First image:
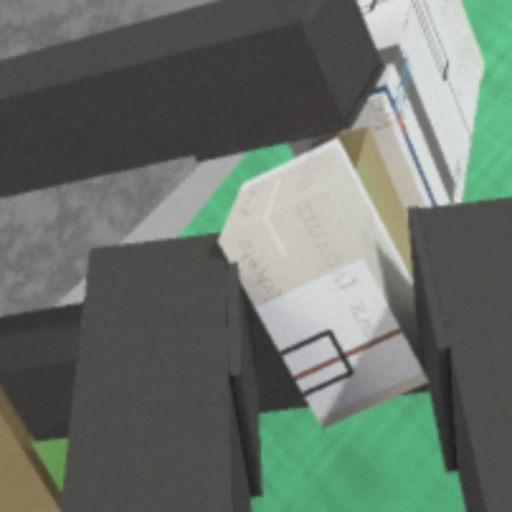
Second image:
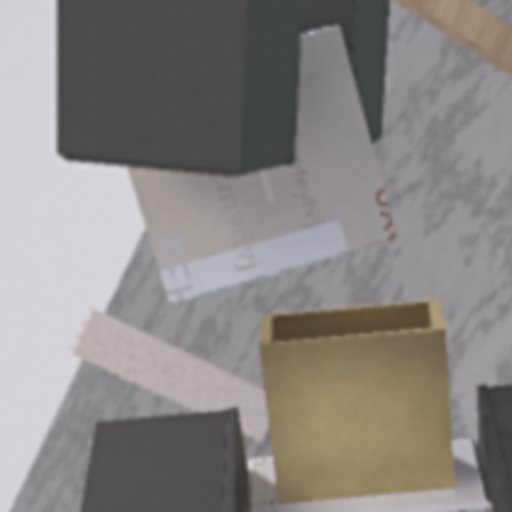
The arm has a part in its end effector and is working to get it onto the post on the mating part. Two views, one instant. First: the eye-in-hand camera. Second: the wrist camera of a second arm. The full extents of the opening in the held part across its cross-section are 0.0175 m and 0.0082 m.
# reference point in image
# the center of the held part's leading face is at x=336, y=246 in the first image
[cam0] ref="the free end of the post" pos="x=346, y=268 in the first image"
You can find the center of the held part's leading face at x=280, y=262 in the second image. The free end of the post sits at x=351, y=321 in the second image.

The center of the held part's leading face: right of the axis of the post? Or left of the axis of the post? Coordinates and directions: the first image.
Left
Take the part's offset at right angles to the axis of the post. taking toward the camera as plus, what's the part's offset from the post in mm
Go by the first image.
+5.8 mm
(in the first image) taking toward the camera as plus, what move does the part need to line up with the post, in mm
-5.8 mm
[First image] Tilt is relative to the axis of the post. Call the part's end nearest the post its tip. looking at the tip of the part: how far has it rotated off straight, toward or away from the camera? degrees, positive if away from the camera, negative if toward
+14°
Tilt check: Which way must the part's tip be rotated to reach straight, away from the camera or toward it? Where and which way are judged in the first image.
The tip must be rotated 14° toward the camera.
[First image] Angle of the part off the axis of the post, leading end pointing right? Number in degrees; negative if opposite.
-2
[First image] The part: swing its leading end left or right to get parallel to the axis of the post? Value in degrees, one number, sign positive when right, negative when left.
2
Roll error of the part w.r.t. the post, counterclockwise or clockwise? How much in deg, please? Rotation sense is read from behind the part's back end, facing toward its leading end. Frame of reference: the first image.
7° counterclockwise
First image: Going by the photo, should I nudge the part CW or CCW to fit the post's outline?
Nudge it 7° CW.
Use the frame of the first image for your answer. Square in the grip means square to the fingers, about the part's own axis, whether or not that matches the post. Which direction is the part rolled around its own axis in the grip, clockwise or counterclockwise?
Counterclockwise
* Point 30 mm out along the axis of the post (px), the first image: x=296, y=455
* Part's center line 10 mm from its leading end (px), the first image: x=330, y=280
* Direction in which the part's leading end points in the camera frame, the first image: [0.04, -0.28, 0.96]
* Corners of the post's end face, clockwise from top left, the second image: x=260, y=314, x=438, y=299, x=445, y=328, x=258, y=345
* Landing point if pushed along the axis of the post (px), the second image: x=287, y=318
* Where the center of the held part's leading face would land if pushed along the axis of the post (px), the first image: x=344, y=219
